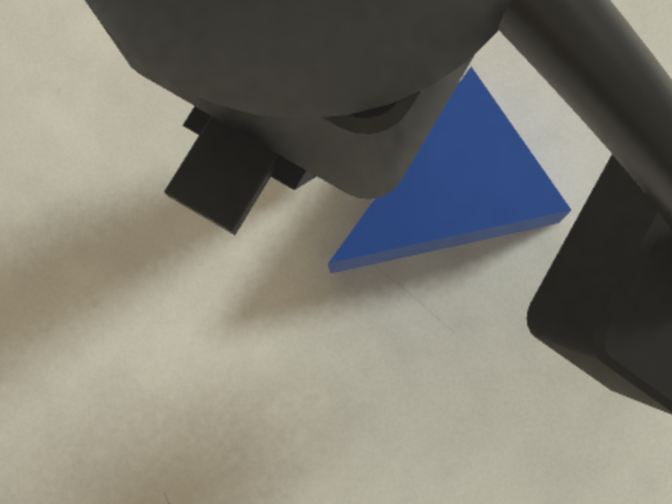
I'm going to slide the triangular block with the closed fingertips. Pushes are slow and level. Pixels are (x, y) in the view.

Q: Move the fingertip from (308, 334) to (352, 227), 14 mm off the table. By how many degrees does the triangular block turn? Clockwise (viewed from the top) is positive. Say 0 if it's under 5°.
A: 18
